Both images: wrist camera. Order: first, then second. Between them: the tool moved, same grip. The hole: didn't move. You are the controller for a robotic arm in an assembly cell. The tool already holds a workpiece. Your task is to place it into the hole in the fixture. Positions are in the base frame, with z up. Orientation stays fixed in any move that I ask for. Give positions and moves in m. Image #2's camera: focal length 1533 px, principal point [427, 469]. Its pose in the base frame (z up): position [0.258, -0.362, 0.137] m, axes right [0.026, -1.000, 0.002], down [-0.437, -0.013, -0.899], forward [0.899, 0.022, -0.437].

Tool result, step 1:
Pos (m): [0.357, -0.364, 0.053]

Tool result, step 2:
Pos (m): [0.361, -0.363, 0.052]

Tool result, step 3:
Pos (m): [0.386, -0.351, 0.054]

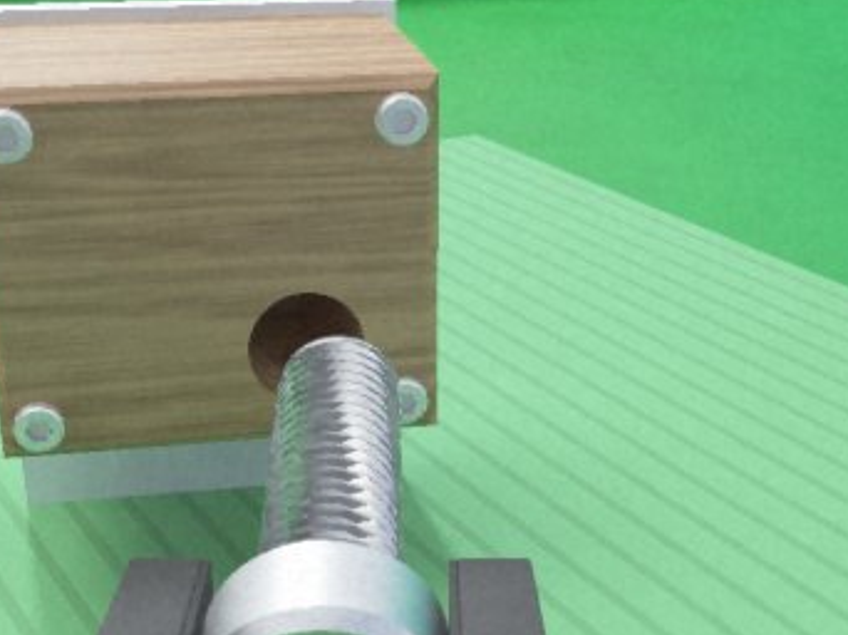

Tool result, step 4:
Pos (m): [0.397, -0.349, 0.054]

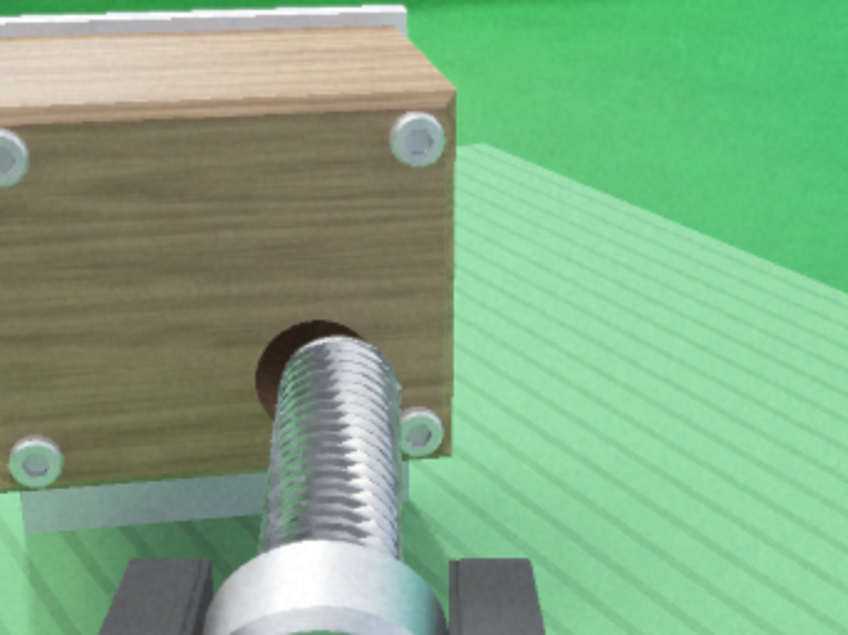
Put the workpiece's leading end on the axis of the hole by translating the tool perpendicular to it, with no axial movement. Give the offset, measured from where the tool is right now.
[-0.001, 0.002, -0.001]
